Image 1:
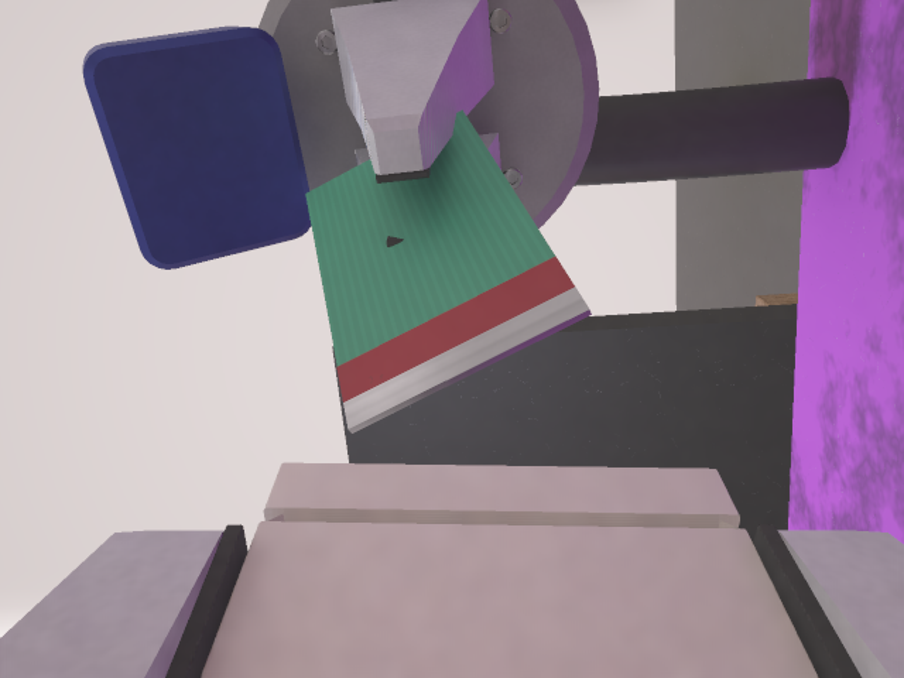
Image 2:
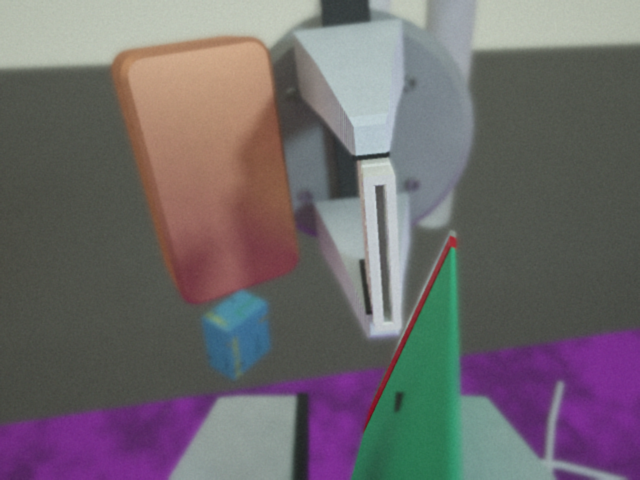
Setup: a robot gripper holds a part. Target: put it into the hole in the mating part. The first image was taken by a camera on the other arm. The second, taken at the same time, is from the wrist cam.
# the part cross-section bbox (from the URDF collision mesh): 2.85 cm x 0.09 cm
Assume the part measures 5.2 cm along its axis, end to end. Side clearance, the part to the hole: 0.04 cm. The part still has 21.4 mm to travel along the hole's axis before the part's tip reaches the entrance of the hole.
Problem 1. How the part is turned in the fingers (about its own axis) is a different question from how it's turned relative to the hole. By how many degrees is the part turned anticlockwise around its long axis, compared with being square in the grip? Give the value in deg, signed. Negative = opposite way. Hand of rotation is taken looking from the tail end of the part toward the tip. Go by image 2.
-20
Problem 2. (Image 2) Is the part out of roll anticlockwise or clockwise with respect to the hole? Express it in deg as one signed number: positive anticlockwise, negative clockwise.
-25
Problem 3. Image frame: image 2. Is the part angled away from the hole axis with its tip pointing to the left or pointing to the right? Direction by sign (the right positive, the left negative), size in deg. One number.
10
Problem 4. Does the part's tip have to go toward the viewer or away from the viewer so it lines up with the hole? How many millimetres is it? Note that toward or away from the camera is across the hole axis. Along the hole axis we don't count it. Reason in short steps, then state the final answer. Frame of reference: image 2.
Image 2: tip at (412, 318), hole at (384, 259)
Image 1: tip at (468, 372), hole at (496, 494)
Let g be the gap along the axis, d the offset away from image 2's camera, and s the offset to the right in image 2
s ≈ 2.2 mm
In image 2 it looks 9.2 mm out along the axis: 0.51 g + 0.86 d - 0.02 s = 9.2
In image 1 it looks 12.6 mm out along the axis: 0.65 g - 0.17 d - 0.74 s = 12.6
Solving: g = 21.4 mm, d = -1.9 mm
Answer: Away, 1.9 mm
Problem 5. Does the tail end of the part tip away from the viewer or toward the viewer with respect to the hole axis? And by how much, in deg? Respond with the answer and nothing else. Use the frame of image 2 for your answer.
Toward, 17 degrees
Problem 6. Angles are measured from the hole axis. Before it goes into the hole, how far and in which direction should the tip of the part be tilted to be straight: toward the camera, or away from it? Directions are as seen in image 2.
17° toward the camera
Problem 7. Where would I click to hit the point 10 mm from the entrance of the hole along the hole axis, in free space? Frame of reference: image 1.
(493, 420)
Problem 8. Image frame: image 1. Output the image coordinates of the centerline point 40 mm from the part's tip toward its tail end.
(398, 190)
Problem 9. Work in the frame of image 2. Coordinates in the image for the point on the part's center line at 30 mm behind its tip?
(387, 443)
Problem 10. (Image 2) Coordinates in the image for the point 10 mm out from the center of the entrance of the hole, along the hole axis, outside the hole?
(390, 289)
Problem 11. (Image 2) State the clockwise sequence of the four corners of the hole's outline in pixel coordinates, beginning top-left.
(374, 186), (384, 185), (392, 322), (383, 323)
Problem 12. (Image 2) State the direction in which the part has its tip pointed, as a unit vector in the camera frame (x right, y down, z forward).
[0.25, -0.22, 0.94]
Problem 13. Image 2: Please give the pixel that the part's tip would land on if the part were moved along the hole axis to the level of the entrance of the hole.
(393, 248)
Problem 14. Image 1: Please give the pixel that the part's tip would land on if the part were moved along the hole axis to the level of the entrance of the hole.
(467, 511)
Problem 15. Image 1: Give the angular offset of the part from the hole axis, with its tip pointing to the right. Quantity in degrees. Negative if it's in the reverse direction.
15
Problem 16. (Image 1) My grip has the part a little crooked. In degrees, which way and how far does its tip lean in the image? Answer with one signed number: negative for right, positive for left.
-15°
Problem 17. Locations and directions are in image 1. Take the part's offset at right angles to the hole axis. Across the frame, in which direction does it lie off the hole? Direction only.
left
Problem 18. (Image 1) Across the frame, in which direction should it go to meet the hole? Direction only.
right
